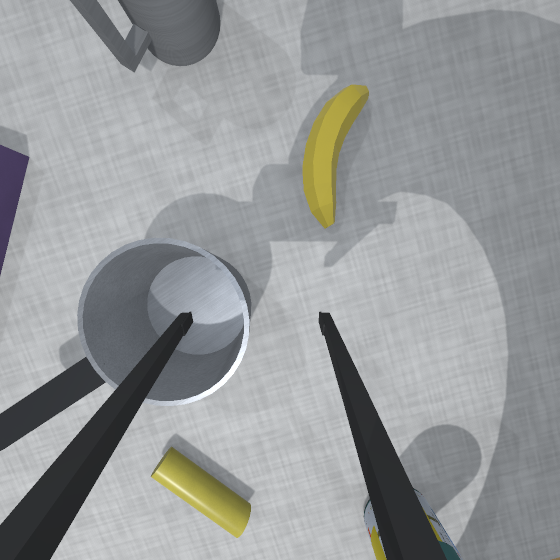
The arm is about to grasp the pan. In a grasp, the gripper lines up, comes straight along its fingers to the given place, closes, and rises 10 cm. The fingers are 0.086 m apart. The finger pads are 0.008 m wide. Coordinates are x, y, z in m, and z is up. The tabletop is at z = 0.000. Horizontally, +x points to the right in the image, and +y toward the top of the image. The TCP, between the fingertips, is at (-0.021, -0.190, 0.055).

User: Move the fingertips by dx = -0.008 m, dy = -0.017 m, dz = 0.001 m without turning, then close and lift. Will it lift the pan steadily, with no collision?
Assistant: No
